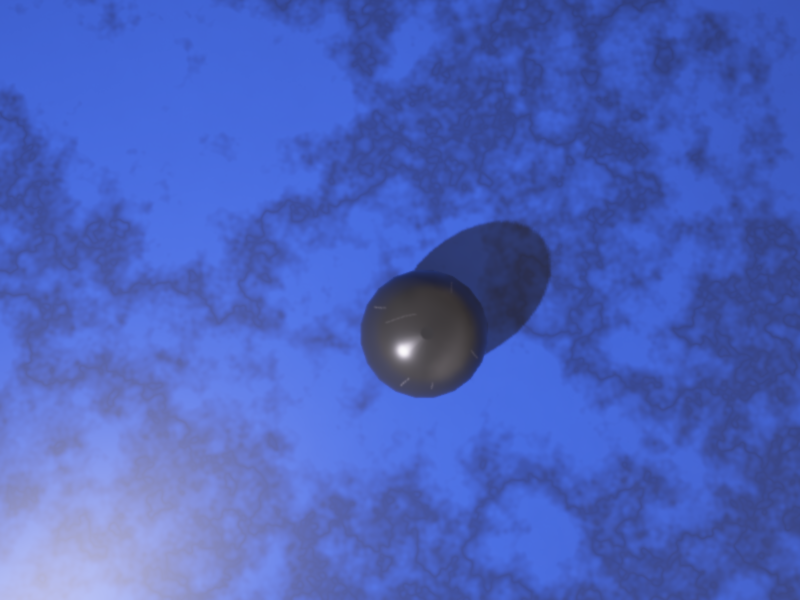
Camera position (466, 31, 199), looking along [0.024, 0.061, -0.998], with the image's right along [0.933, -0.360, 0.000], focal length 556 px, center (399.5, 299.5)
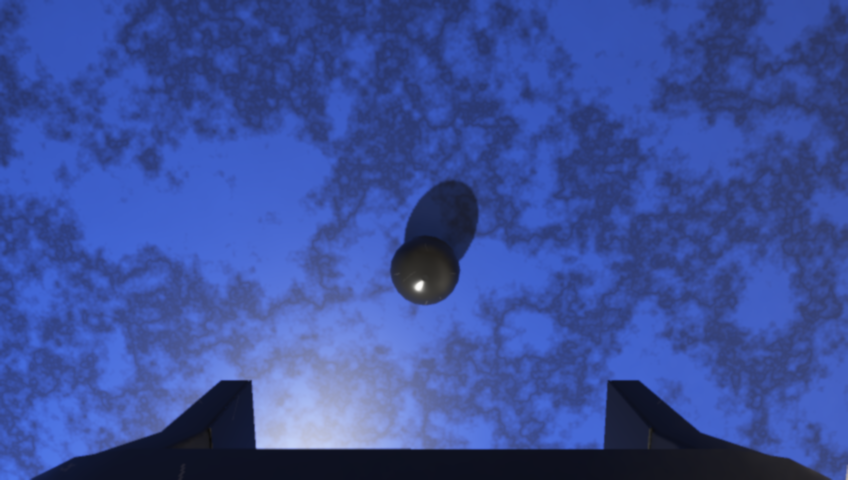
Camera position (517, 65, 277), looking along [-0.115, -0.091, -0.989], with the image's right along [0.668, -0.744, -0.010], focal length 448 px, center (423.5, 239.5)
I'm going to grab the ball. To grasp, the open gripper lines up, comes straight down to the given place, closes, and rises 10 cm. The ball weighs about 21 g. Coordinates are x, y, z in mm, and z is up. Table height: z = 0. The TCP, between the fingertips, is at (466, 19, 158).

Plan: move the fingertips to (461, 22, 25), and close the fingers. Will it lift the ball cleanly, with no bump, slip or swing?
Yes

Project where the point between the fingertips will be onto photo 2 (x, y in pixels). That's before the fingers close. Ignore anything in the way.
(419, 296)

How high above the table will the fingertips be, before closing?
25 mm
